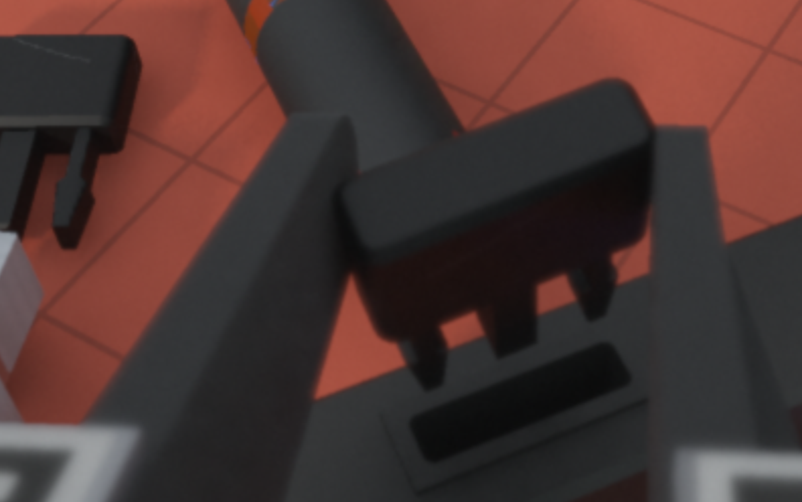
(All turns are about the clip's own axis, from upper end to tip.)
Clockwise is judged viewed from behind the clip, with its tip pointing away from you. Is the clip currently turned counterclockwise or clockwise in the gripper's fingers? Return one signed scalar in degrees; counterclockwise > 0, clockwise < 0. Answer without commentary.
28
